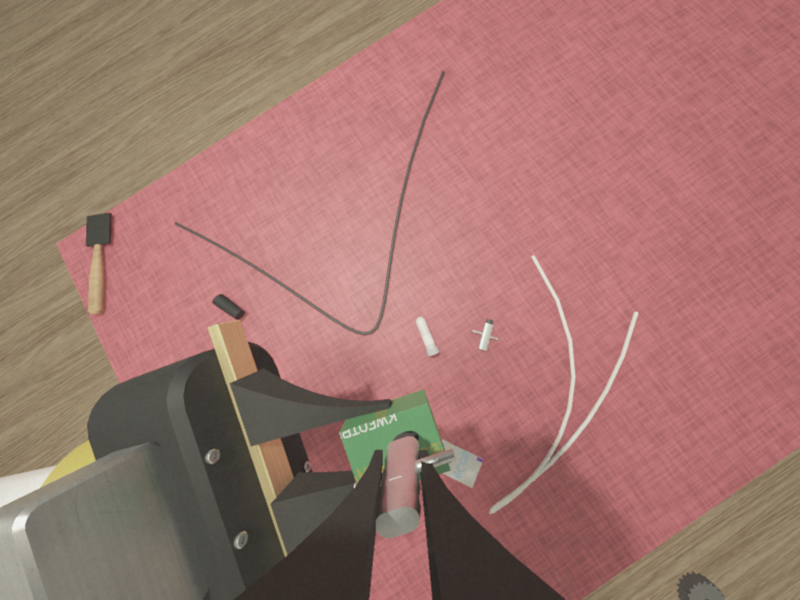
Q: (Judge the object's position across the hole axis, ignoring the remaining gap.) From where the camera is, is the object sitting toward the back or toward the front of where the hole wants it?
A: front
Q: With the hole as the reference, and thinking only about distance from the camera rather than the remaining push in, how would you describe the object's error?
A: Closer to the camera than the target
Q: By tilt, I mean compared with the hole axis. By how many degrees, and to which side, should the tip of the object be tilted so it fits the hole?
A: 2° to the left
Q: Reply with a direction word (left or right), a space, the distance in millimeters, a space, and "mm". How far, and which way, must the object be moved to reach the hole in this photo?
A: right 1.3 mm
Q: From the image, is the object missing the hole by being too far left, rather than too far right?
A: Yes
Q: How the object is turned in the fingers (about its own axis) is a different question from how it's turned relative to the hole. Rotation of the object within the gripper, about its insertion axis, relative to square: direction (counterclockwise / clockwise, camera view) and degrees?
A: counterclockwise, 20°
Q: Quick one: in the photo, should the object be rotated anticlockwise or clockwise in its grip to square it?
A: It should be rotated clockwise in its grip.
